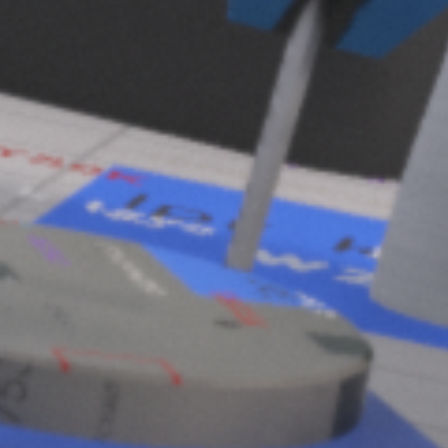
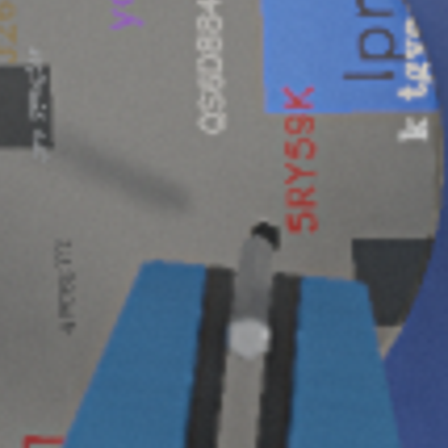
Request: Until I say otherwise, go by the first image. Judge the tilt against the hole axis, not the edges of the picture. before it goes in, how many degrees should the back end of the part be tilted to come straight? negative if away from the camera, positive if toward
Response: +3°
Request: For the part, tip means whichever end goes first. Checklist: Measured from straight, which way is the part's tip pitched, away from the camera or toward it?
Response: The tip is pitched 3° toward the camera.
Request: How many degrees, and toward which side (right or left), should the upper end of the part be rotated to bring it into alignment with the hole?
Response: 6° to the left
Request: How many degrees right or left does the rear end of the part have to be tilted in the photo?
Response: 6° left.
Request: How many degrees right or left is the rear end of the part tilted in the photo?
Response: 6° right.
